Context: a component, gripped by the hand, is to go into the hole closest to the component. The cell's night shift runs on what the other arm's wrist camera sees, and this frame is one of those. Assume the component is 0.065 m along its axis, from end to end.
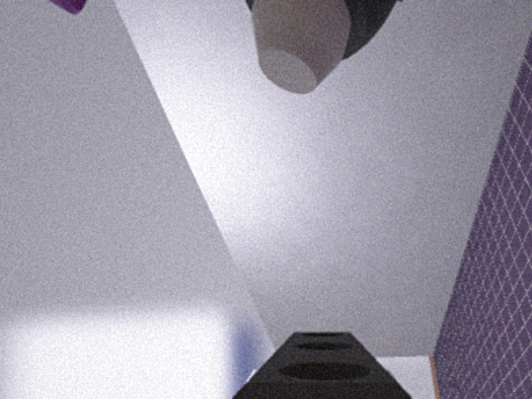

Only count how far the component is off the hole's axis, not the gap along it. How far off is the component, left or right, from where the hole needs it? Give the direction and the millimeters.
7.7 mm left
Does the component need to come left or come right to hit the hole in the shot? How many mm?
Right, 7.7 mm
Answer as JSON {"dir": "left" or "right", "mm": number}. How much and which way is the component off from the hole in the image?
{"dir": "left", "mm": 7.7}
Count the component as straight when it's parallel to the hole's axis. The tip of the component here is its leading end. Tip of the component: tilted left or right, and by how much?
Left by 17°
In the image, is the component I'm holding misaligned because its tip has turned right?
No
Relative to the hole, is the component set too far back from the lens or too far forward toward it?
Too far back from the lens, 2.4 mm.
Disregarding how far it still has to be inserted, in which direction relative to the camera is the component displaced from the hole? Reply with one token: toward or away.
away
